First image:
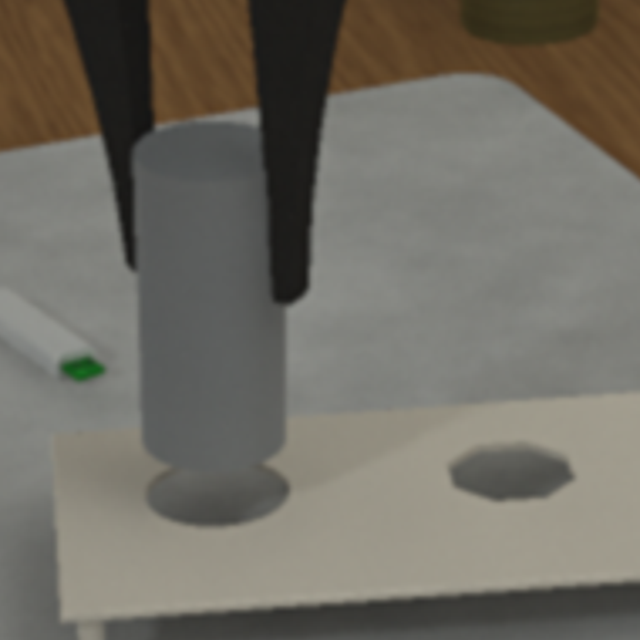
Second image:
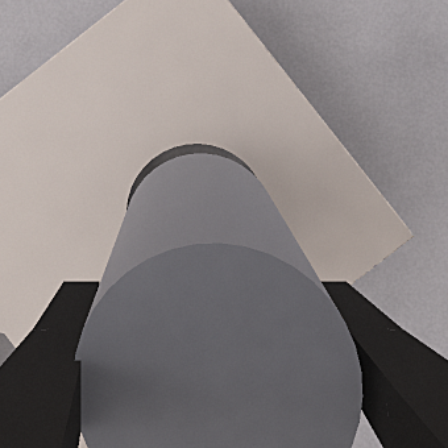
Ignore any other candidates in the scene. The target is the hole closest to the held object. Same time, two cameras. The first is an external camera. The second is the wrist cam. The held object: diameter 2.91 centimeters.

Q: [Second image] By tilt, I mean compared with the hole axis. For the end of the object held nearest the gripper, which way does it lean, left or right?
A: left
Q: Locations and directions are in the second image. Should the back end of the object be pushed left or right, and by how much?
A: Right, 2°
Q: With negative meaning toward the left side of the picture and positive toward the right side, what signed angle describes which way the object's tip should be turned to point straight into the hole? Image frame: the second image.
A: -2°
